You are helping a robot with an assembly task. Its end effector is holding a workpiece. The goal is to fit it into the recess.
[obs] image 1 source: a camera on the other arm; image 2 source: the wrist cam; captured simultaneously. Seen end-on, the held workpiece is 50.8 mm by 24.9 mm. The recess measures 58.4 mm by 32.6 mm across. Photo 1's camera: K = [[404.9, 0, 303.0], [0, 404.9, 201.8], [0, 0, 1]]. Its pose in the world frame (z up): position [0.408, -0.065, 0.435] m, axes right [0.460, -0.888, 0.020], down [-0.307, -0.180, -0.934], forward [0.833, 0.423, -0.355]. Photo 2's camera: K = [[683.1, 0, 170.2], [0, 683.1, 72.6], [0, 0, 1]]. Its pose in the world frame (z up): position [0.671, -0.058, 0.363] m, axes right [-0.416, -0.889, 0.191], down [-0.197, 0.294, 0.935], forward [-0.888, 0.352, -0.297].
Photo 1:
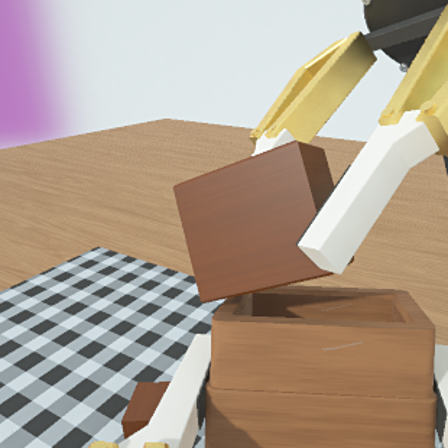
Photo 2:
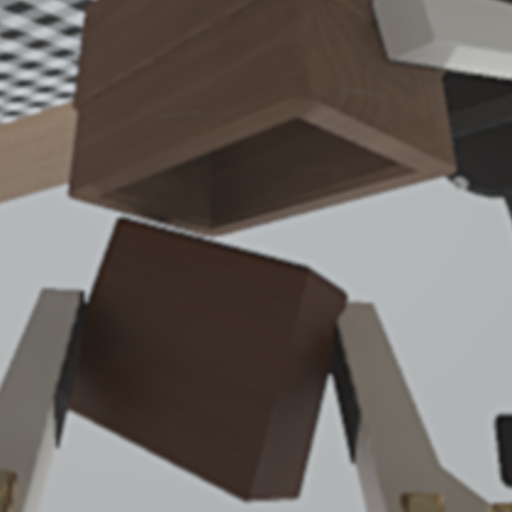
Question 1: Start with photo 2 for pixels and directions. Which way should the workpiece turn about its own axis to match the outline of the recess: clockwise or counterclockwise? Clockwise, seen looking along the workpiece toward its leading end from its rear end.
counterclockwise

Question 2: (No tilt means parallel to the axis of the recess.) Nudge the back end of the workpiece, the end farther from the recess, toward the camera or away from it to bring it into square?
Toward the camera

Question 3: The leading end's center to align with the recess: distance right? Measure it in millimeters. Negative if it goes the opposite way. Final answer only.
3.5

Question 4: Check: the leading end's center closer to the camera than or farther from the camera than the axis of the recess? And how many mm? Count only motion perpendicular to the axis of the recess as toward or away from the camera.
18.4 mm farther

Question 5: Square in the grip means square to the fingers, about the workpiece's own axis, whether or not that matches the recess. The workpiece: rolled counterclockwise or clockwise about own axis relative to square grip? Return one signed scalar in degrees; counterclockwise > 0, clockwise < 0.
30

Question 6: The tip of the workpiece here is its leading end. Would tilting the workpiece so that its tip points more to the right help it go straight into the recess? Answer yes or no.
no

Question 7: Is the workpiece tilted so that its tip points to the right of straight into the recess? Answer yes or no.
yes
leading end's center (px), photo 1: (279, 282)
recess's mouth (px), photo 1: (322, 302)
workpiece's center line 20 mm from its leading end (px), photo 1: (265, 228)
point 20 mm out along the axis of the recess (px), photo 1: (323, 250)
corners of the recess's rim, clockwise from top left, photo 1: (252, 288), (391, 294), (408, 321), (237, 313)
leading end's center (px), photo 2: (229, 251)
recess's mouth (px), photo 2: (245, 185)
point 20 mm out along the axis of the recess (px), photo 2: (245, 279)
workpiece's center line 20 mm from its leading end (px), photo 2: (203, 338)
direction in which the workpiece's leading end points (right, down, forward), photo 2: [0.32, -0.89, 0.32]
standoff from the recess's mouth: 9.8 mm
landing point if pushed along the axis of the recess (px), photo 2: (229, 210)
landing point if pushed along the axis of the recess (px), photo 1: (278, 309)
